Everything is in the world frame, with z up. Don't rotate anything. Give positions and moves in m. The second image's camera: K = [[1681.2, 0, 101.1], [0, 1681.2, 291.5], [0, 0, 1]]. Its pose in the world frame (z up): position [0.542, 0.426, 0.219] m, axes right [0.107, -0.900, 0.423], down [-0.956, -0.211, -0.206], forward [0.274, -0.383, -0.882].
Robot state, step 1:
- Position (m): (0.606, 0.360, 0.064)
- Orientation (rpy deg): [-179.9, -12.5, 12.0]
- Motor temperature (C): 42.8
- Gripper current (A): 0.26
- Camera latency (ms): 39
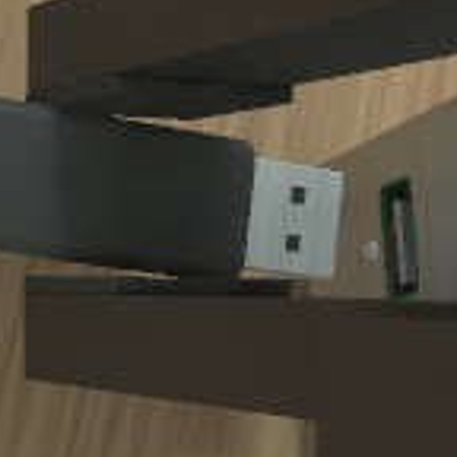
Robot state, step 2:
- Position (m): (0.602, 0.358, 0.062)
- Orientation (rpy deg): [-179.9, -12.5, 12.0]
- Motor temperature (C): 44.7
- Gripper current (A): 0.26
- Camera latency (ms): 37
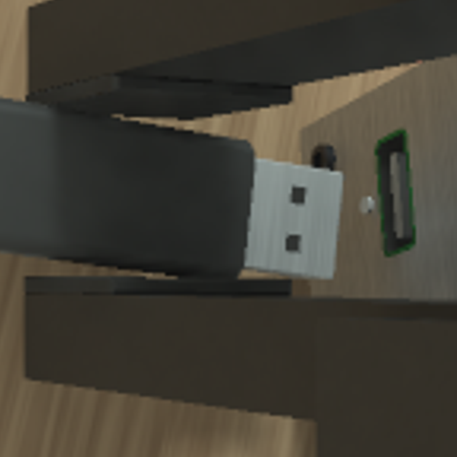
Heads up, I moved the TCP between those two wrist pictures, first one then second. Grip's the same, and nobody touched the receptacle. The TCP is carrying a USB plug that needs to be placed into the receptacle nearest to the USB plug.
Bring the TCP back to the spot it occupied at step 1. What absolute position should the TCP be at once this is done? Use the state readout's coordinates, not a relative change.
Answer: (0.606, 0.360, 0.064)
